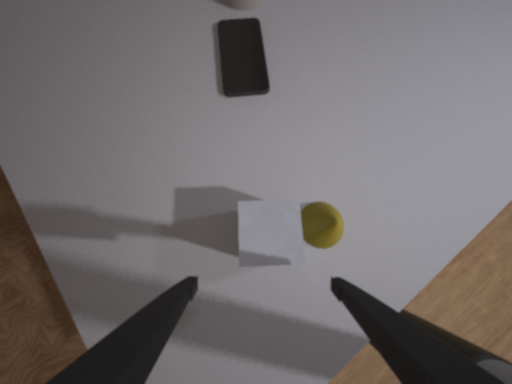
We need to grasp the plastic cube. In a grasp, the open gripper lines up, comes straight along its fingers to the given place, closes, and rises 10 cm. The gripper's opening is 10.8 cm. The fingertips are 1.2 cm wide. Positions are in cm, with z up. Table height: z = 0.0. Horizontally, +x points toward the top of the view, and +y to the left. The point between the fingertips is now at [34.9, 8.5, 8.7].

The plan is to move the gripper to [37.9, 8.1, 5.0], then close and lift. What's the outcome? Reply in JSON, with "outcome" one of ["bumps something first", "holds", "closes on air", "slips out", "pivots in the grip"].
{"outcome": "holds"}
